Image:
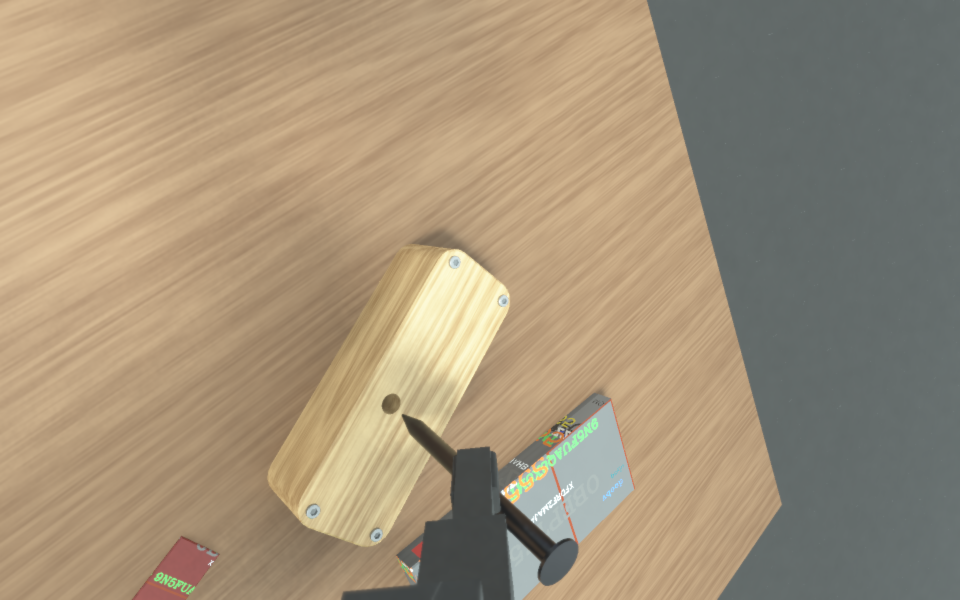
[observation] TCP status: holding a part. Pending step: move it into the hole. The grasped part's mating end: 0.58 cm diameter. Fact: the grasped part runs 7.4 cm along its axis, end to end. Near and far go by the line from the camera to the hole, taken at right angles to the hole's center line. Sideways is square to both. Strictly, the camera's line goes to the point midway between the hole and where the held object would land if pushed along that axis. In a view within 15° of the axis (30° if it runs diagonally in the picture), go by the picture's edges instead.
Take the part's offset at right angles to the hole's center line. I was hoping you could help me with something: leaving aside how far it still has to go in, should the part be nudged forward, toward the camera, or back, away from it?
forward
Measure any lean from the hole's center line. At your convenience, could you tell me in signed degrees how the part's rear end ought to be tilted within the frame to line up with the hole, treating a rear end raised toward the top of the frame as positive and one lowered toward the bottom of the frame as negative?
+10°
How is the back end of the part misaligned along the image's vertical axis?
Tilted down
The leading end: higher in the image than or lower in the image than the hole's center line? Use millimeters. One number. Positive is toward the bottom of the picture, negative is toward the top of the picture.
1.3
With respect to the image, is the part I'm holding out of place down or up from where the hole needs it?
down
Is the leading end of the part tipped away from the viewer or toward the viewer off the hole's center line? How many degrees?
9 degrees toward
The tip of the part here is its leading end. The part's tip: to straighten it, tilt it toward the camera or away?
Away, by 9°.
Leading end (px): (402, 414)
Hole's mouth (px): (391, 403)
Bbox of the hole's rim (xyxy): [381, 393, 400, 414]
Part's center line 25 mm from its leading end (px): (445, 455)
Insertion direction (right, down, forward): [-0.60, -0.14, 0.79]
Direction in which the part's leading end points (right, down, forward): [-0.60, -0.36, 0.72]
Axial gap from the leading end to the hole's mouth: 6.6 mm
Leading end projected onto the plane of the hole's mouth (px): (392, 409)
